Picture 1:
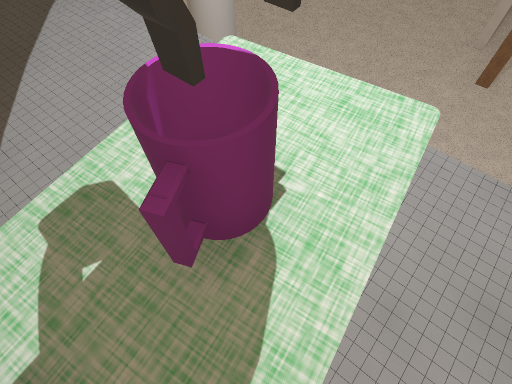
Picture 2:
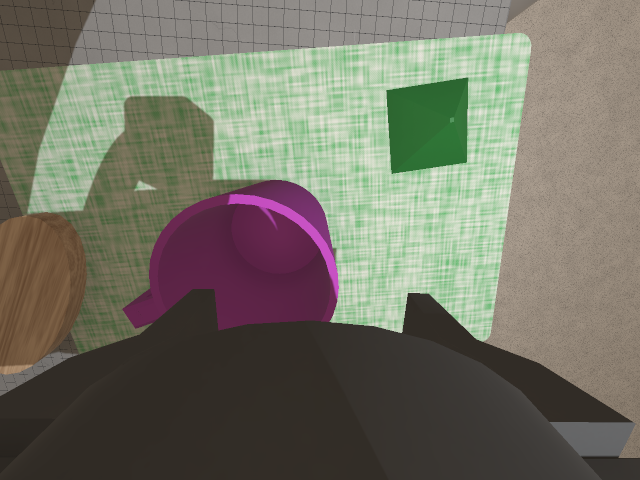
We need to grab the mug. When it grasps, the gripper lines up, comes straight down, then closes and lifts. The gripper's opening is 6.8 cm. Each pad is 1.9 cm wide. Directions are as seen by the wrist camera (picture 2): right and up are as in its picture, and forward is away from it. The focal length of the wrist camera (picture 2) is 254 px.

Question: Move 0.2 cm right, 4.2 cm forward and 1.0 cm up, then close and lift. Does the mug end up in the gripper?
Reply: Yes.

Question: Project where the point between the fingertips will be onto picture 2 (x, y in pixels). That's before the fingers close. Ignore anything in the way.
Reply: (318, 273)
